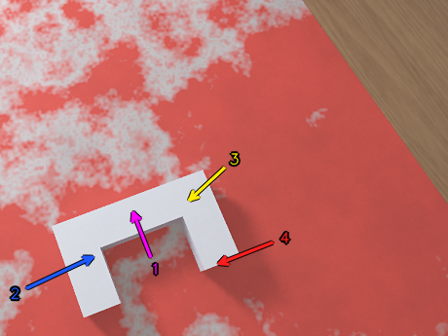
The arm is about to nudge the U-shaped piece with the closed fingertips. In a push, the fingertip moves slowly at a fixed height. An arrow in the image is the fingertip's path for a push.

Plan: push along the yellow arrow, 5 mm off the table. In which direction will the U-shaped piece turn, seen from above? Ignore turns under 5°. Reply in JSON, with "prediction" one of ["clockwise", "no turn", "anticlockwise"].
{"prediction": "no turn"}
